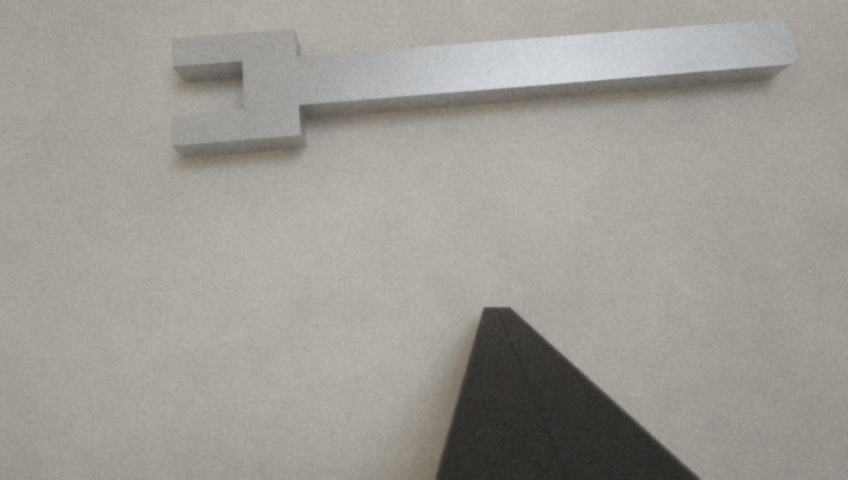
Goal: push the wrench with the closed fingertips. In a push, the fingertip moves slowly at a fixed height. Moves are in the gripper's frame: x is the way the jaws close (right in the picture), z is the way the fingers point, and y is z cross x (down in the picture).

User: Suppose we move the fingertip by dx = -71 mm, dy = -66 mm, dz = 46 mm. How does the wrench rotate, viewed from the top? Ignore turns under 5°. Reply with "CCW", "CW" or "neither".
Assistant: CW
